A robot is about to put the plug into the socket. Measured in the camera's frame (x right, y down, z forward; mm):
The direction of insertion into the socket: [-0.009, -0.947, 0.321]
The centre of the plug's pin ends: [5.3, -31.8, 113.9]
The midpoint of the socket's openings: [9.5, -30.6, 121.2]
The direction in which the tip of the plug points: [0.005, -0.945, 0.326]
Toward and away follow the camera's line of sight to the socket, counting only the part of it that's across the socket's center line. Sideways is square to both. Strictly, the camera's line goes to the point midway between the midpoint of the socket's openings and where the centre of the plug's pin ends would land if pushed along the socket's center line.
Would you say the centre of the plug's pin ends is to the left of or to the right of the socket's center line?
Left
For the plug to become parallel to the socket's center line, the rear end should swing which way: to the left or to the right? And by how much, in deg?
1° right
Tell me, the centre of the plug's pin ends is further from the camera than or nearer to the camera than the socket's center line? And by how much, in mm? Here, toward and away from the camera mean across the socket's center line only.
7.7 mm nearer
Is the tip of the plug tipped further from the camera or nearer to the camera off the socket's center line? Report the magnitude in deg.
0°
